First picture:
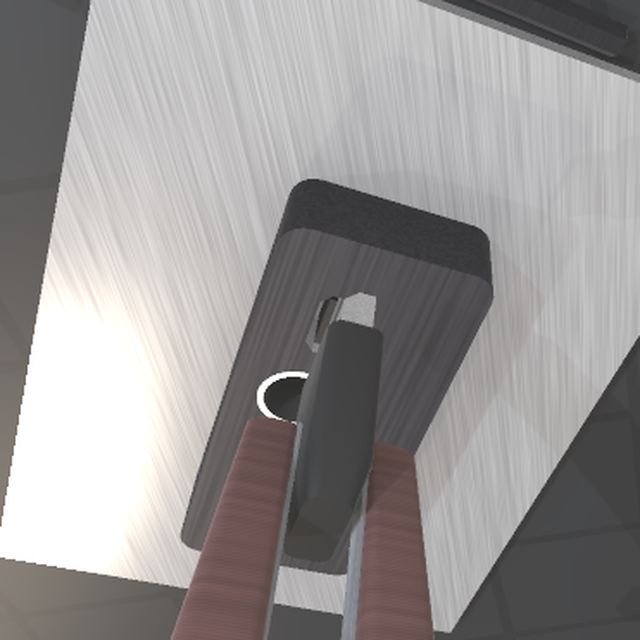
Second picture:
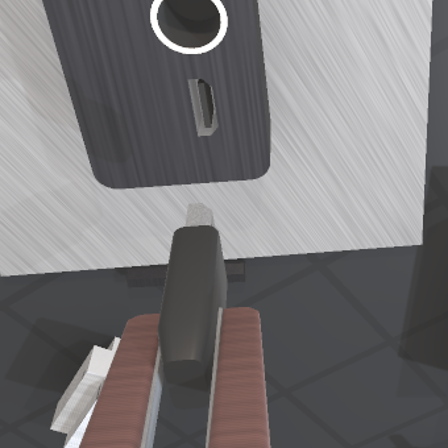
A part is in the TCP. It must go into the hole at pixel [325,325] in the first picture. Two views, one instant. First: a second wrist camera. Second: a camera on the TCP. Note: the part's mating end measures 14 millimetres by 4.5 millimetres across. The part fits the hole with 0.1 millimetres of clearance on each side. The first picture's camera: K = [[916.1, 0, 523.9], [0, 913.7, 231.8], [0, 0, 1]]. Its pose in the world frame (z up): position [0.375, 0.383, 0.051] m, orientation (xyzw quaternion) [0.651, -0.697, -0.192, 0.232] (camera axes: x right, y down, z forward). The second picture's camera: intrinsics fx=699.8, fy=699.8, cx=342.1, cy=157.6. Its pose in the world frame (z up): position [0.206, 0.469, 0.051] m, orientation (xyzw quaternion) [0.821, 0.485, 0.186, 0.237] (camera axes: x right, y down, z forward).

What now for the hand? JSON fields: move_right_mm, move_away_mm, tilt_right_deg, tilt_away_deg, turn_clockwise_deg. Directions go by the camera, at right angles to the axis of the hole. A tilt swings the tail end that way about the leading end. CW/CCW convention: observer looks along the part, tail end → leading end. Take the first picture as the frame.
{"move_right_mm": -4.0, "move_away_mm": 17.4, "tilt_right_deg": 1, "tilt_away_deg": 0, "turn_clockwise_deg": 0}
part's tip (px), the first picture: [349, 324]
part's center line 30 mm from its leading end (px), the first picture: [326, 472]
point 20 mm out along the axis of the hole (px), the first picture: [312, 402]
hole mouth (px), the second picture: [204, 107]
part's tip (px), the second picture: [204, 228]
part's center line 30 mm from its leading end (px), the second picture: [192, 340]
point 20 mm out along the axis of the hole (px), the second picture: [195, 160]
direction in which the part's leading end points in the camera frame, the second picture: [-0.09, -0.56, 0.82]
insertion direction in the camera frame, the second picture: [-0.07, -0.57, 0.82]
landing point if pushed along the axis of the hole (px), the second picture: [211, 174]
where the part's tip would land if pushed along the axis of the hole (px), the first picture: [358, 253]
